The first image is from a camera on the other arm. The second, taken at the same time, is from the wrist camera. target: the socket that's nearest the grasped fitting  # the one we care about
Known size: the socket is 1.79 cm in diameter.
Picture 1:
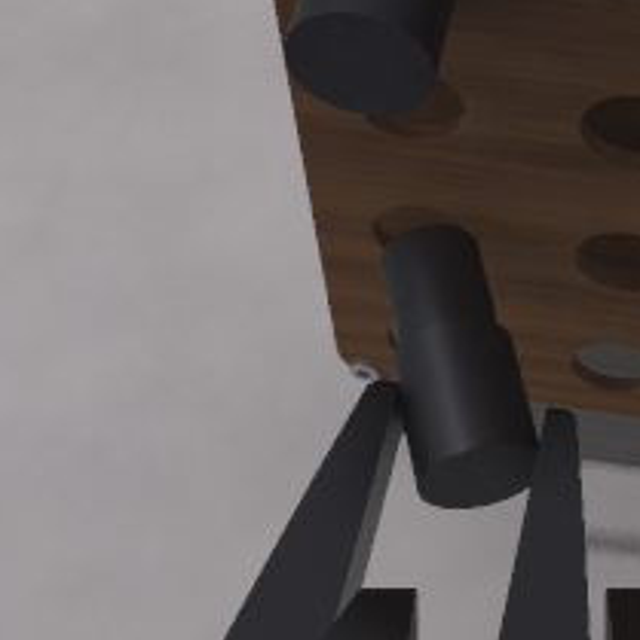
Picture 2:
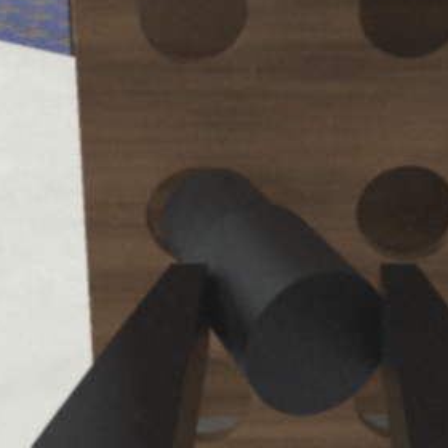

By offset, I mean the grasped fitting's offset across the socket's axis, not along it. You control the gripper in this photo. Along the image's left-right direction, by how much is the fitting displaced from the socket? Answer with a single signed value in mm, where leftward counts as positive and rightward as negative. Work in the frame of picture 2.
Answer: -2 mm
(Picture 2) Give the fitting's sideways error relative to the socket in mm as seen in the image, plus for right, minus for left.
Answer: +2 mm
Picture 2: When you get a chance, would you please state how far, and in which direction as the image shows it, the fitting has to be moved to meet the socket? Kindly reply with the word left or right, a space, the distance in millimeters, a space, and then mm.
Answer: left 2 mm
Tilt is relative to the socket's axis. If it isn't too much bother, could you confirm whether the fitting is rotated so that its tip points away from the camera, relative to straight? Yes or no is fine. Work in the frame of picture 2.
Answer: Yes
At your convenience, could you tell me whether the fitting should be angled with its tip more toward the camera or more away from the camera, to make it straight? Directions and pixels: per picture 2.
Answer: Toward
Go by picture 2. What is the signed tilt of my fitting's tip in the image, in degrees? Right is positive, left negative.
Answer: -21.5°
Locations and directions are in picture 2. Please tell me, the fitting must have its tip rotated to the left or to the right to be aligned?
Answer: To the right.
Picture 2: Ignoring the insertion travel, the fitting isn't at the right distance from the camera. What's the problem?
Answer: It's too close to the camera.
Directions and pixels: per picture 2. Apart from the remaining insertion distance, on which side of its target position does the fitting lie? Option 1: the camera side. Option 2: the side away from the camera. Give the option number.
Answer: 1
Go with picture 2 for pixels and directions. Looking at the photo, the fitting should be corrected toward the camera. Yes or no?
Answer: No
